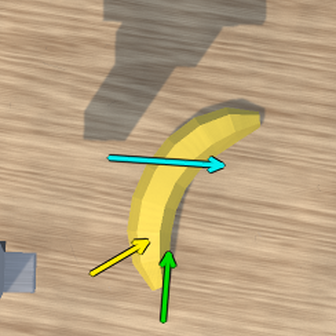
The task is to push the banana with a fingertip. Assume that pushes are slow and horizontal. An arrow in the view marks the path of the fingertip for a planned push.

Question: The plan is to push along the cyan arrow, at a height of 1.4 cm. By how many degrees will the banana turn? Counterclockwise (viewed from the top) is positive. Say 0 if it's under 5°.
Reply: -40
